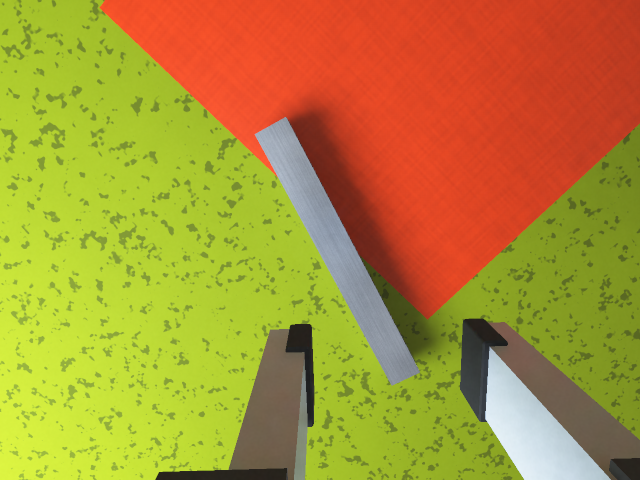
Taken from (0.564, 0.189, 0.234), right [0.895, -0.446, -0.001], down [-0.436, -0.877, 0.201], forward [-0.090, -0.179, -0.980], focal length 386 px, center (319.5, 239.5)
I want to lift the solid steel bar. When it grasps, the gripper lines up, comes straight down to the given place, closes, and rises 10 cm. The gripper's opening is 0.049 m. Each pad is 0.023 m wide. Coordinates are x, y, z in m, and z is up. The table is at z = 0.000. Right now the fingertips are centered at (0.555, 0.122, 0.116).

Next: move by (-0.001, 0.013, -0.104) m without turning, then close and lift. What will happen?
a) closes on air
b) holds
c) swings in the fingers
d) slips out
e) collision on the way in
b

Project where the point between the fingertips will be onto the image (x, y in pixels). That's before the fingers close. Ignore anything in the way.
(347, 251)

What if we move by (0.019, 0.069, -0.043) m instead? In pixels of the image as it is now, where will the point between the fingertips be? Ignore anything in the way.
(340, 144)

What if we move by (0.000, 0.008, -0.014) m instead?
(371, 319)

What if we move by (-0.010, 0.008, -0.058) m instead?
(340, 292)

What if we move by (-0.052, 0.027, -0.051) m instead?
(241, 300)
